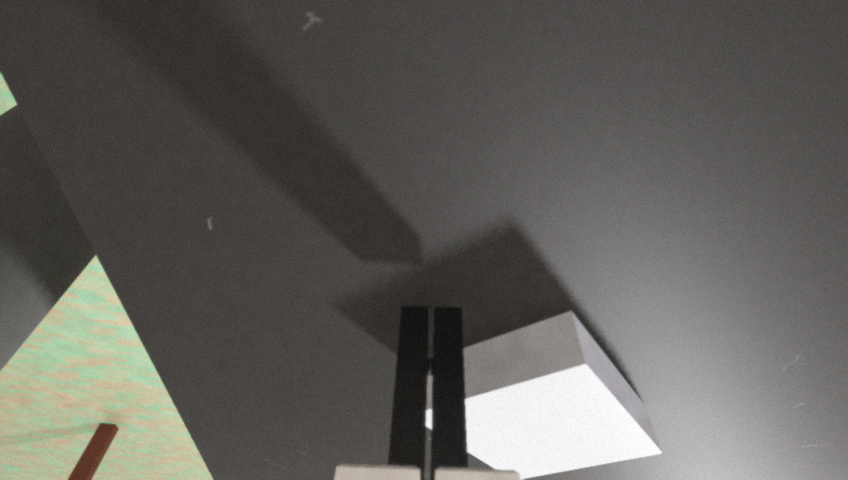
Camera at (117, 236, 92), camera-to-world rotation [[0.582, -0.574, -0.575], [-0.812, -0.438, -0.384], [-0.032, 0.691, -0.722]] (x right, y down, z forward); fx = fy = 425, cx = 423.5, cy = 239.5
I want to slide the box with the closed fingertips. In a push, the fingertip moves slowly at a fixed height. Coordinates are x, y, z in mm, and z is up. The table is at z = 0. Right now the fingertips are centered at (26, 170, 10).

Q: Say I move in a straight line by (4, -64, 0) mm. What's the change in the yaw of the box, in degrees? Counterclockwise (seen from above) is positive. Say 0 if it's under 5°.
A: -27
